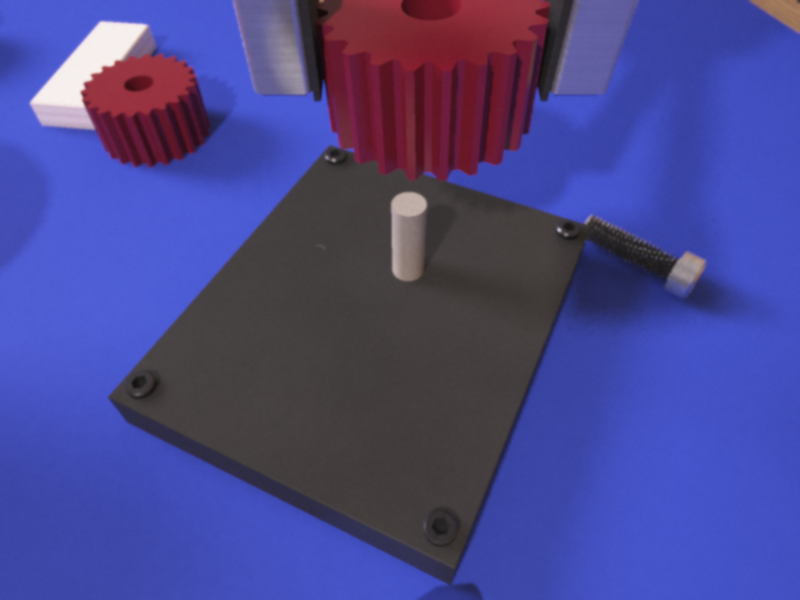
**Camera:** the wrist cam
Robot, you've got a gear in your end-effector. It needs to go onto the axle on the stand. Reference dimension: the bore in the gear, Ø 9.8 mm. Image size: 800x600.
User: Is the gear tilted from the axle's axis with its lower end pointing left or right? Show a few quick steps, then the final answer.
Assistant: Lower end at (430,113)
20 mm back along its center line: (431,7)
If it were straight, that would be at (434,6)
The difference has a component of 3.8 px left
At about 6.2 px/mm, that's 3.8 / 6.2 = 0.6 mm
Its top leans asin(0.6 / 20) = 2° that way, so its lower end points right
So: right

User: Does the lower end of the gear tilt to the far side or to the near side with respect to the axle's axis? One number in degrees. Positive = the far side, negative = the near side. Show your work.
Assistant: If it were straight, the gear would be seen about 55° from end-on
It's seen about 54° from end-on
Its top leans 55 - 54 = 1° to the near side, so its lower end points to the far side
So: 1

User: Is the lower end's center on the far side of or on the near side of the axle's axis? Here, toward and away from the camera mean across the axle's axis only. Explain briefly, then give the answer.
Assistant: Lower end at (430,113), axle at (409,204)
Gap along the axis ≈ 30.7 mm
Pushed straight on, it lands at (424,229)
Its miss has a component of 25.0 px to the near side
Scale that way ≈ 3.01 px/mm
Offset = 25.0 / 3.01 = 8.3 mm
So: near side
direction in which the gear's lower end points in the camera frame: [0.03, 0.60, 0.80]
